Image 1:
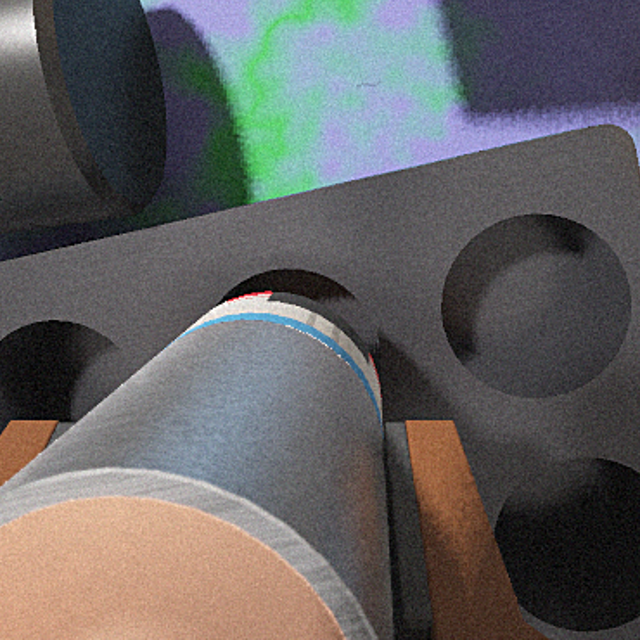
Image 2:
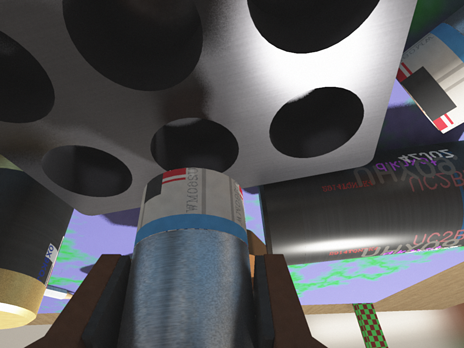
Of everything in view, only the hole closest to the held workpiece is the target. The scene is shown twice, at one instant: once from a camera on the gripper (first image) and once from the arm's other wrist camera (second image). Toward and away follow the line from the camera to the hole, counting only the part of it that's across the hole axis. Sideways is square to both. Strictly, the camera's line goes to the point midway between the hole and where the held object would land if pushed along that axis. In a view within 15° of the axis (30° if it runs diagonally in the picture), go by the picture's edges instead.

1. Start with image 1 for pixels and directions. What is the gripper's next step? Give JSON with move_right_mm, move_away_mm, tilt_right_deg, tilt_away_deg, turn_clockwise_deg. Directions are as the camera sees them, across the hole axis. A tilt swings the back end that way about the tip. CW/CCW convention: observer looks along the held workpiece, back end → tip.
{"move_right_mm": 0.0, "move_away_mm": 0.0, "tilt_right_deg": 0, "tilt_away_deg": 0, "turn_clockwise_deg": 0}
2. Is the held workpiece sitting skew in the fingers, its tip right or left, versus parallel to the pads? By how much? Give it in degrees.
4° right
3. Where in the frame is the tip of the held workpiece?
[273, 397]
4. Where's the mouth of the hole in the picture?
[290, 358]
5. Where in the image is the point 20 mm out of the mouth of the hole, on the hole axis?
[274, 395]
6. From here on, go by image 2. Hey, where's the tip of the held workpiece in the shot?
[194, 197]
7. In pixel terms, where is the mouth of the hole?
[195, 152]
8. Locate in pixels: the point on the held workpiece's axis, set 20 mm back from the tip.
[192, 255]
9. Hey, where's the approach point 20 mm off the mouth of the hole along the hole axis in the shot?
[194, 194]
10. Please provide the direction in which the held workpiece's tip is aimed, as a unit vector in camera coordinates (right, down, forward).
[-0.06, -0.78, 0.62]
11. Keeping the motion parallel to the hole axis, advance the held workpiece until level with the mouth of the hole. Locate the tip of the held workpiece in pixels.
[195, 152]
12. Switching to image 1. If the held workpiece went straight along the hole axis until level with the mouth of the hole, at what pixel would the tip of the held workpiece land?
[290, 358]
